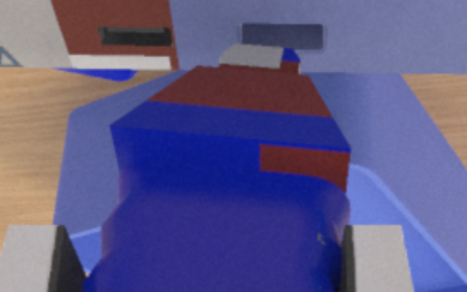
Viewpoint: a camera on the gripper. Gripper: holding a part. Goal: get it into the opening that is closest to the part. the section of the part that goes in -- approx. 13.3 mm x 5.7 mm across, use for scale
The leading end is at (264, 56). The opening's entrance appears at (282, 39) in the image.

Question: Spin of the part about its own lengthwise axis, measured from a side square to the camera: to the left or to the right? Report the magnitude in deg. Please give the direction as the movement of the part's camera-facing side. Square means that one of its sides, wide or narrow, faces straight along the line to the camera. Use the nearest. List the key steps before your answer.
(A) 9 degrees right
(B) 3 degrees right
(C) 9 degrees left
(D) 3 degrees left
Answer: Across its leading end, its midline runs from (234, 53) to (293, 58)
Square to the camera, that would run from (234, 49) to (293, 62)
So it's rolled about 9° to the left
=> C

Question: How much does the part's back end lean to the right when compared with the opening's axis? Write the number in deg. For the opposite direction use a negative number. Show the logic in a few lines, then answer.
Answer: Leading end at (264, 56)
30 mm back along its center line: (236, 190)
If it were straight, that would be at (260, 213)
The difference has a component of 23.1 px to the left
At about 6.67 px/mm, that's 23.1 / 6.67 = 3.5 mm
Its back end leans asin(3.5 / 30) = 7° that way, so its leading end points to the right
=> -7

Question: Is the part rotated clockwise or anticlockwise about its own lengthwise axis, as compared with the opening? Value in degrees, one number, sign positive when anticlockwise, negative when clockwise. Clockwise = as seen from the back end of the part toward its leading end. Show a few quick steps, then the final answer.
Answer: Across its leading end, its midline runs from (234, 53) to (293, 58)
Matched to the opening, that would run from (234, 53) to (293, 59)
So it's rolled about 1° anticlockwise
=> 1

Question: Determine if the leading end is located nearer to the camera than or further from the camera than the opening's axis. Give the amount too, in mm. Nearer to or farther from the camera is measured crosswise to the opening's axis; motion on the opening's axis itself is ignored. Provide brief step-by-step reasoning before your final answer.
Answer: Leading end at (264, 56), opening at (282, 39)
Gap along the axis ≈ 3.4 mm
Pushed straight in, it lands at (264, 40)
Its miss has a component of 1.8 px further from the camera
Scale that way ≈ 3.85 px/mm
Offset = 1.8 / 3.85 = 0.5 mm
=> Further, 0.5 mm

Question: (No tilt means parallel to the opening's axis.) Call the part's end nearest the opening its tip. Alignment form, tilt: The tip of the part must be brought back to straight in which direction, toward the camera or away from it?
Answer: The tip must be brought back 11° toward the camera.

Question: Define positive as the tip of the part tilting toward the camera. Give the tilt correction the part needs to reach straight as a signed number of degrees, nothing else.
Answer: 11

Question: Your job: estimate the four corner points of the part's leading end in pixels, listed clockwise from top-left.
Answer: (234, 43), (294, 48), (293, 68), (235, 63)

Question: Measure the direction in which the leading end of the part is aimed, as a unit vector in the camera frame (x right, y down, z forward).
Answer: [0.13, -0.79, 0.60]

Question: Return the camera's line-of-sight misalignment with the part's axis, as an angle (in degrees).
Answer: 41 degrees

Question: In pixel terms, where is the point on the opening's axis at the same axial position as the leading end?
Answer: (282, 54)
